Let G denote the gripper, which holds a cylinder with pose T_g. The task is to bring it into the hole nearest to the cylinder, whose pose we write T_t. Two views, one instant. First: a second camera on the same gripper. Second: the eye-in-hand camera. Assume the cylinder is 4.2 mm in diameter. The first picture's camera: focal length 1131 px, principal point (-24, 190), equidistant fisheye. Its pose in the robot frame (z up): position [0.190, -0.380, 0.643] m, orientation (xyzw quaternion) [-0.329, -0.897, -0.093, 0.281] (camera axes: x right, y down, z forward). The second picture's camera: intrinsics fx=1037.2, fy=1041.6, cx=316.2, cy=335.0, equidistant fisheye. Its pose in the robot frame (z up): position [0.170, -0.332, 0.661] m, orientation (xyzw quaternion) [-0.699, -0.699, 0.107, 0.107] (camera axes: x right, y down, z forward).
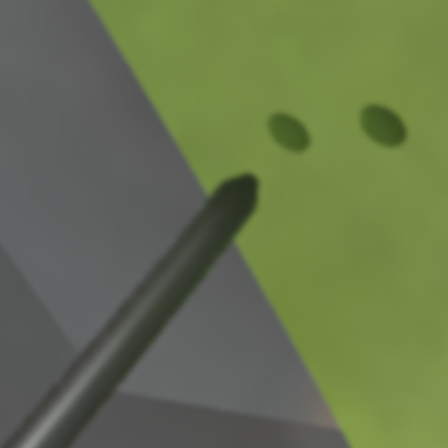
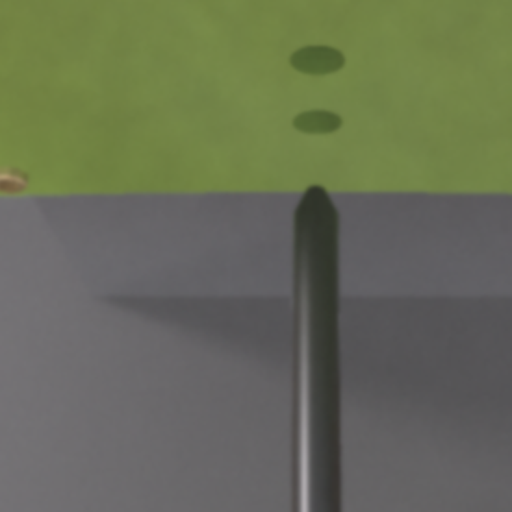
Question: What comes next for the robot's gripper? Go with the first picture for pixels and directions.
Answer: It's lined up and straight, so push it straight in.
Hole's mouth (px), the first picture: (288, 132)
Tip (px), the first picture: (251, 179)
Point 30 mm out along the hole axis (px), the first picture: (107, 361)
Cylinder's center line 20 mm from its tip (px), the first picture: (127, 335)
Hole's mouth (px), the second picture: (317, 122)
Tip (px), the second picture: (315, 189)
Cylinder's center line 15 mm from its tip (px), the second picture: (316, 346)
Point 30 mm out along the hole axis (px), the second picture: (317, 435)
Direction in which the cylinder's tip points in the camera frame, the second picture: [0.00, -0.95, 0.30]
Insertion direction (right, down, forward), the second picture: [0.00, -0.95, 0.30]
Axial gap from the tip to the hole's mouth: 7.1 mm
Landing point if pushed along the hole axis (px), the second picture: (315, 122)
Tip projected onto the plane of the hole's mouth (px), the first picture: (288, 131)
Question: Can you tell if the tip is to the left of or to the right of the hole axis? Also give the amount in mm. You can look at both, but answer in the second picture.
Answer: 0.1 mm left
